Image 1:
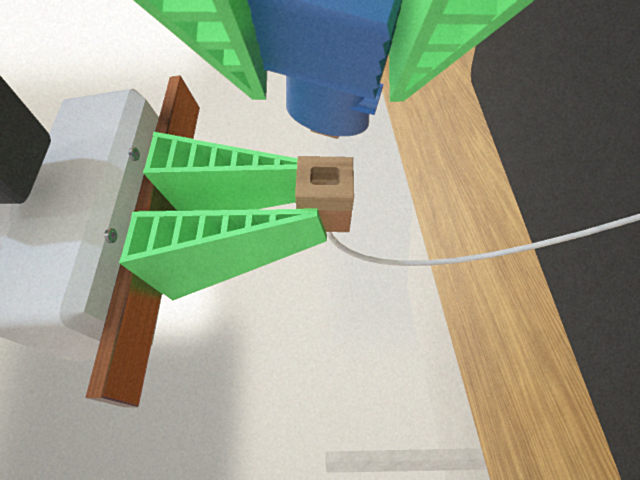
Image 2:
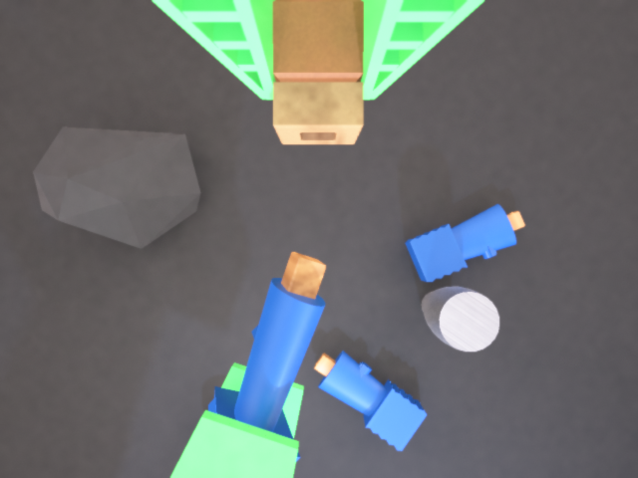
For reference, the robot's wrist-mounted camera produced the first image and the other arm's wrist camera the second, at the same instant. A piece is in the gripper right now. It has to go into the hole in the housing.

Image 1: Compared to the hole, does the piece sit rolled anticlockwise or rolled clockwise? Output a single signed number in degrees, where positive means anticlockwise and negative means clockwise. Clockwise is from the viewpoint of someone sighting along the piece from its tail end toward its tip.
-16

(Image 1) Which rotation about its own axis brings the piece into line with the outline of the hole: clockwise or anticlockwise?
anticlockwise
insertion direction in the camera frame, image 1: [-0.01, 0.48, 0.88]
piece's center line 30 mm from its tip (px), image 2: x=261, y=394
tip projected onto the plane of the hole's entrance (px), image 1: x=325, y=180

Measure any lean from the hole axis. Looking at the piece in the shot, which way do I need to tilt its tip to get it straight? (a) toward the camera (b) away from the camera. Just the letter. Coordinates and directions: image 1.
a

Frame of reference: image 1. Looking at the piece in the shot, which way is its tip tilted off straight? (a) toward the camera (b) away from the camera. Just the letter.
b

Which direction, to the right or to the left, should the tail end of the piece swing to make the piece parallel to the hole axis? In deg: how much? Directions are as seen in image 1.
0 deg
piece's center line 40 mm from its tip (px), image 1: x=328, y=31
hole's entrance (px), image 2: x=318, y=137
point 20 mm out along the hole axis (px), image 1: x=326, y=132

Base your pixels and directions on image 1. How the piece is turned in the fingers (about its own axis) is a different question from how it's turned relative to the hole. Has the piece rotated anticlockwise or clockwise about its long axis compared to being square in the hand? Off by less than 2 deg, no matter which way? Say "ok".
clockwise
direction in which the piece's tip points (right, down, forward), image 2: [0.33, -0.95, -0.03]
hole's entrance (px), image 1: x=325, y=175
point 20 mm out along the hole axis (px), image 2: x=318, y=235
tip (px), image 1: x=327, y=125
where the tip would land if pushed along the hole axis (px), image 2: x=308, y=137

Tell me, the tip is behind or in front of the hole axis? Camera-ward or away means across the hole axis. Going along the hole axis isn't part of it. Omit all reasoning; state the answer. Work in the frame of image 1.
in front

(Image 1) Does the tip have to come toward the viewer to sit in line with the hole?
no
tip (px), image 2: x=308, y=258
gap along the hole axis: 24.6 mm

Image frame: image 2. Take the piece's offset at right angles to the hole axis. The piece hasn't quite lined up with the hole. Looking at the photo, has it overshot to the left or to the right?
It has overshot to the left.

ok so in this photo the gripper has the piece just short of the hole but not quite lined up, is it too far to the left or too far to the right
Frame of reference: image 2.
too far to the left
